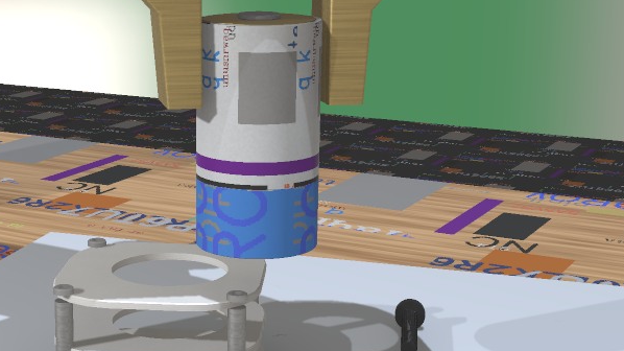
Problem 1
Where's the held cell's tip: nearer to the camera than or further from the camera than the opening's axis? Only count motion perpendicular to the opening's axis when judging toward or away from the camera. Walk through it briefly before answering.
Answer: Tip at [256, 243], opening at [169, 268]
Gap along the axis ≈ 13.1 mm
Pushed straight in, it lands at [255, 289]
Its miss has a component of 20.2 px nearer to the camera
Scale that way ≈ 1.03 px/mm
Offset = 20.2 / 1.03 = 19.6 mm
Final answer: nearer
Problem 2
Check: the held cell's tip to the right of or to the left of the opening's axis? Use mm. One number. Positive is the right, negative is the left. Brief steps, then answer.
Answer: Tip at [256, 243], opening at [169, 268]
Gap along the axis ≈ 13.1 mm
Pushed straight in, it lands at [255, 289]
Its miss has a component of 86.0 px to the right
Scale that way ≈ 3.54 px/mm
Offset = 86.0 / 3.54 = 24.3 mm
Final answer: 24.3
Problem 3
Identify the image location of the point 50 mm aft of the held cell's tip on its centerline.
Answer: [258, 60]
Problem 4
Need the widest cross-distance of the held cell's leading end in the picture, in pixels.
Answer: 121 px
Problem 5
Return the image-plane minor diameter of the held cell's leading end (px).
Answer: 32 px
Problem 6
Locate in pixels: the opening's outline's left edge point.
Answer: [111, 268]
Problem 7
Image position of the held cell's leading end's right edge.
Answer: [316, 243]
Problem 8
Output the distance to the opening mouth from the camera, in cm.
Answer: 39.4 cm
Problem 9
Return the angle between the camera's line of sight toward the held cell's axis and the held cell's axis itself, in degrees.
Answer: 75°
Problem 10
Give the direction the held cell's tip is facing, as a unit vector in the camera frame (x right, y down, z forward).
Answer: [0.00, 0.97, 0.25]
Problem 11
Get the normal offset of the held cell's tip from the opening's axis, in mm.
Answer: 31.3 mm
